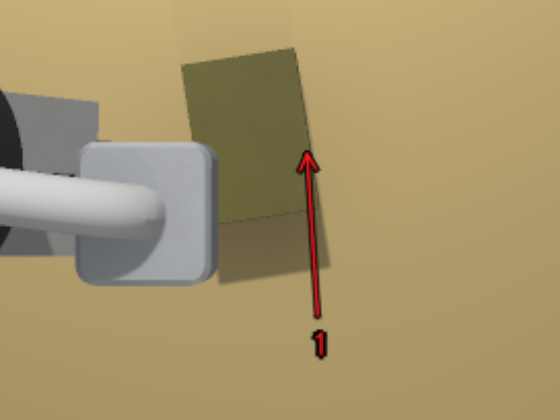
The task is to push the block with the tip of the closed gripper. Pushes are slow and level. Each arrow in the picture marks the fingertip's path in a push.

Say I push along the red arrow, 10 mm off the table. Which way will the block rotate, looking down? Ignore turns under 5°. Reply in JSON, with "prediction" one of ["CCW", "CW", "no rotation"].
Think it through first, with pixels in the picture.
The push goes from [317, 316] to [307, 153].
In the picture, it goes mostly up.
The center of mass is at [251, 138].
The push's line passes right of the center of mass.
Pushing up, right of the center of mass, turns it counterclockwise.
Answer: {"prediction": "CCW"}
